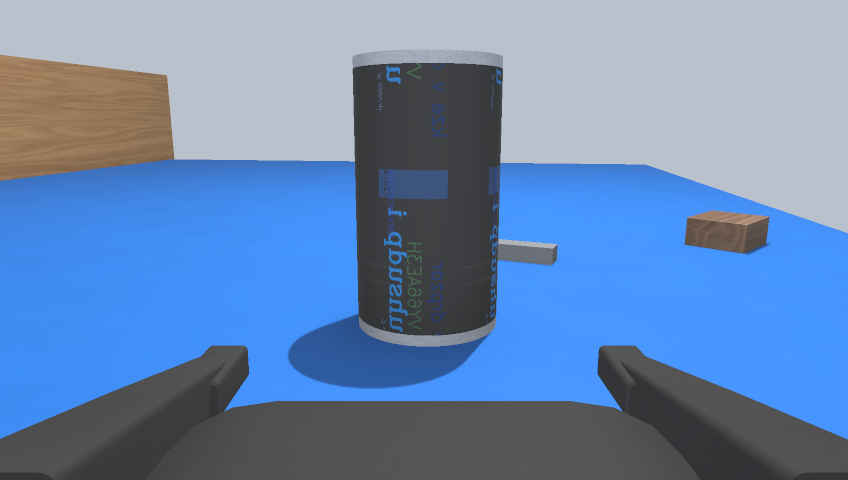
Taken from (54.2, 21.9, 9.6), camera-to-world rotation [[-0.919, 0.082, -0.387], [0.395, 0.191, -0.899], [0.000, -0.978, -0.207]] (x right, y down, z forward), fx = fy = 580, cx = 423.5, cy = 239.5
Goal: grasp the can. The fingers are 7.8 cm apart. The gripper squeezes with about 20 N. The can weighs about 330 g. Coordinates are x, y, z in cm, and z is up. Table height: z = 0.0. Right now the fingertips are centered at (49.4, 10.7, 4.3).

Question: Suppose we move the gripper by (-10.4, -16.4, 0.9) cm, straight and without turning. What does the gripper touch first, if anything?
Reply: The can

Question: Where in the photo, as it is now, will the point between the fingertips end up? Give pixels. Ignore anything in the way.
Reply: (480, 199)
